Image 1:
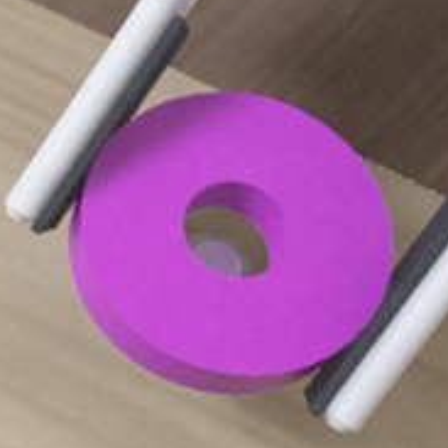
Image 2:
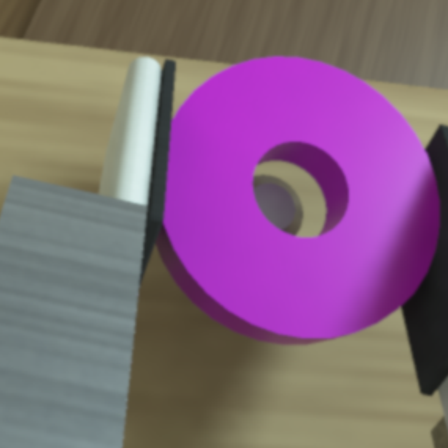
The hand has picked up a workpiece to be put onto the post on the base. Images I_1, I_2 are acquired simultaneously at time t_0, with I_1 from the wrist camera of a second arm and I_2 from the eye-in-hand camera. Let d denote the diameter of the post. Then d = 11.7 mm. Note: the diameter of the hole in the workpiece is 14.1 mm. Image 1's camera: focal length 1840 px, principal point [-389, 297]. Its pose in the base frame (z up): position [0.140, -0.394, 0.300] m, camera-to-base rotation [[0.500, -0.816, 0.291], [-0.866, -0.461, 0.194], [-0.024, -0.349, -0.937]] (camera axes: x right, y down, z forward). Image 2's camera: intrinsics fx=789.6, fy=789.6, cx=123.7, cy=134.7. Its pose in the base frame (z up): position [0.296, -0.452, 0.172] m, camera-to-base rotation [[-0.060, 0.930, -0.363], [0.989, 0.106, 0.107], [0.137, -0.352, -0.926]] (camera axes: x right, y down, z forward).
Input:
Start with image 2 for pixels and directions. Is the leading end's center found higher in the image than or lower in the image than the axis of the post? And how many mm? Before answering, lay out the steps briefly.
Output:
Leading end at [281, 205], post at [271, 206]
Gap along the axis ≈ 2.9 mm
Pushed straight on, it lands at [275, 210]
Its miss has a component of 3.4 px toward the bottom of the picture
Scale that way ≈ 6.28 px/mm
Offset = 3.4 / 6.28 = 0.5 mm
=> 0.5 mm lower
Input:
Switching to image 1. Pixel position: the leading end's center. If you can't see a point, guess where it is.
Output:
[217, 253]
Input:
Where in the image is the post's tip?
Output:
[214, 266]
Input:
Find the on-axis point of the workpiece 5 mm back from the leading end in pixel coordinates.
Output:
[227, 240]
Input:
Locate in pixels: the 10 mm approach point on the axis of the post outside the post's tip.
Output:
[235, 239]
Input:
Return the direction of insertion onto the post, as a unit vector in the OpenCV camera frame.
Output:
[0.02, 0.35, 0.94]
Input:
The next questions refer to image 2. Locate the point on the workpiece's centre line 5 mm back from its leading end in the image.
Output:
[292, 195]
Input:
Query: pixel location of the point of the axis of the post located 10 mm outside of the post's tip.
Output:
[293, 188]
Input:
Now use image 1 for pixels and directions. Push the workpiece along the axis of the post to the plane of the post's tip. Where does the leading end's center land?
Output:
[211, 261]
